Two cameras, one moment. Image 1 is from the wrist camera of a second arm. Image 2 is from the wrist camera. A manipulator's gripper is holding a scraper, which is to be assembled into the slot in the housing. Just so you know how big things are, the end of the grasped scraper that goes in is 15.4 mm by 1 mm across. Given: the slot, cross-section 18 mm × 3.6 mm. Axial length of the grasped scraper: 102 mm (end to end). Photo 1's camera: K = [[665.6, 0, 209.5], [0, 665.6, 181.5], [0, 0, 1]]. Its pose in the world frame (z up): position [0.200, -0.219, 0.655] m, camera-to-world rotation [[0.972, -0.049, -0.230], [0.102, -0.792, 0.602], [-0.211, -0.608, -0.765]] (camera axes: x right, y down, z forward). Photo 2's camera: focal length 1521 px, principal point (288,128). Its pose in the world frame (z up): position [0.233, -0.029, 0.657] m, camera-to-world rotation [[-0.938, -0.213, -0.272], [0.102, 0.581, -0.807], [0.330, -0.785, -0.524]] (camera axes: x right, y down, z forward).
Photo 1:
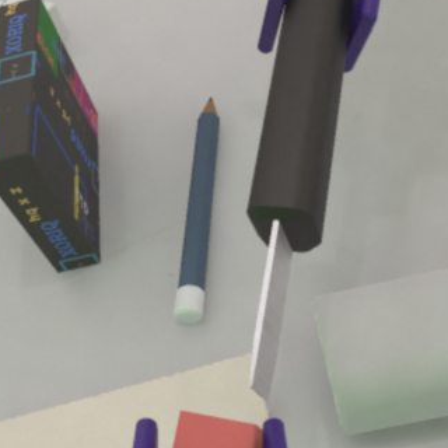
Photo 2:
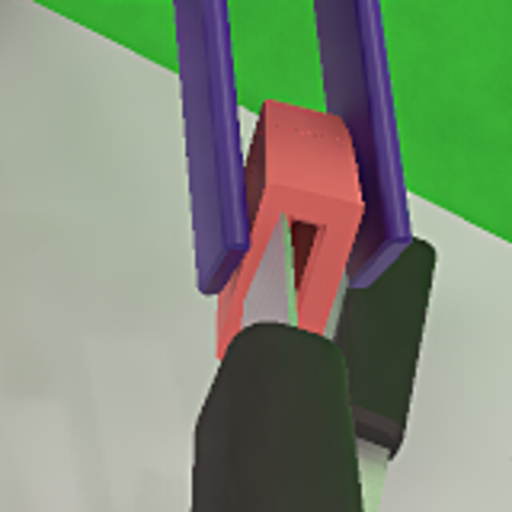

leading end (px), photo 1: (258,394)
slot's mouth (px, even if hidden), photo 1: (230,428)
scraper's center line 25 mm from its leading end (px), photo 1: (279,262)
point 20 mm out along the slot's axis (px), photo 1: (249,321)
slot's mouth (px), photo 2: (288,283)
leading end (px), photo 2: (264,257)
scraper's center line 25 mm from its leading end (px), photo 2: (268,364)
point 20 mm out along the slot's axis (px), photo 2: (292,365)
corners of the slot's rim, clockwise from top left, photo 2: (293,222), (319,228), (283,342), (257,337)
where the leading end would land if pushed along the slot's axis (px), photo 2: (263,236)
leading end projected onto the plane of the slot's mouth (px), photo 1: (253,428)
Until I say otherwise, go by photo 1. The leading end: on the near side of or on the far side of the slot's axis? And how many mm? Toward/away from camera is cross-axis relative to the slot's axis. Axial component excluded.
6.8 mm to the near side
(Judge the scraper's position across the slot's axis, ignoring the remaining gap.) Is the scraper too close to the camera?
Yes.
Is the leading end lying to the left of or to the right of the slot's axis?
right
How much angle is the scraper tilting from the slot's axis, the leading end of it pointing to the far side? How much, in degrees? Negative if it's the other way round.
0
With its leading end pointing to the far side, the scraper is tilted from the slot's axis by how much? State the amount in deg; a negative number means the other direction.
0
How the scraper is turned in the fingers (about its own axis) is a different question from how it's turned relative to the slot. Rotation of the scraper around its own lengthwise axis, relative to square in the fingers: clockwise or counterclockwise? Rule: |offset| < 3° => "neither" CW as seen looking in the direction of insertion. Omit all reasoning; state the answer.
clockwise
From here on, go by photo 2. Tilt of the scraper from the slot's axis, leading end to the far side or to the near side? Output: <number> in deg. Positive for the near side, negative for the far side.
0
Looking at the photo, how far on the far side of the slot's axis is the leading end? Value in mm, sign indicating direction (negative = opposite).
-7.3
